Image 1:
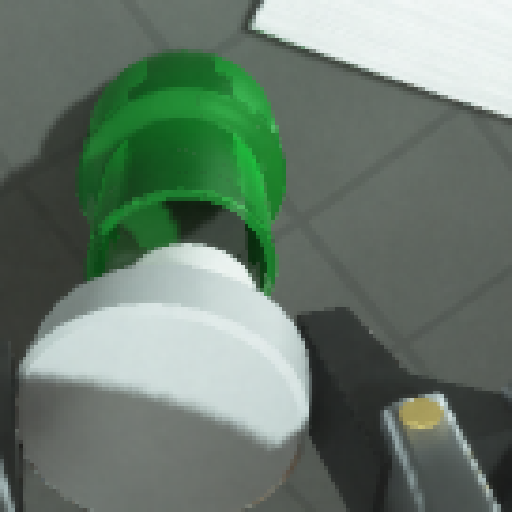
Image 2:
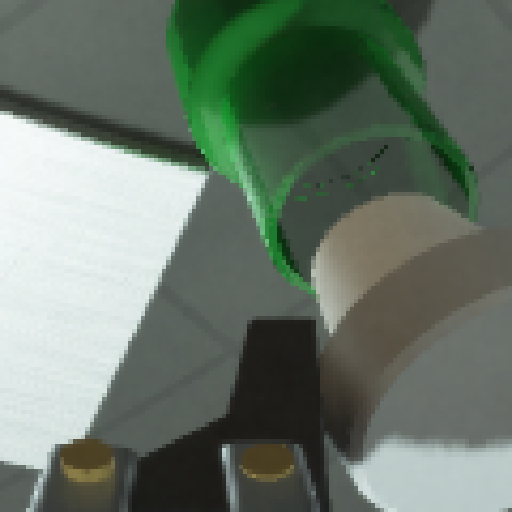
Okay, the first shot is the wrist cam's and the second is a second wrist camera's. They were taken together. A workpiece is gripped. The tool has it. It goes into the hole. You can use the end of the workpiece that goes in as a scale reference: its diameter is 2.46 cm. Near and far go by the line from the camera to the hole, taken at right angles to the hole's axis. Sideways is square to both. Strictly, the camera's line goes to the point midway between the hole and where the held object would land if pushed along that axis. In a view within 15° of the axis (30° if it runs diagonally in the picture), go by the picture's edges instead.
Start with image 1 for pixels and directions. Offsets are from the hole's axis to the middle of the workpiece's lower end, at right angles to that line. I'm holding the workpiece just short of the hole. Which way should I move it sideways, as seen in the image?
Left.
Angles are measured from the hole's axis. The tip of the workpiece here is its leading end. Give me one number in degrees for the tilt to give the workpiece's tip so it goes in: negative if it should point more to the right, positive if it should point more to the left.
+6°
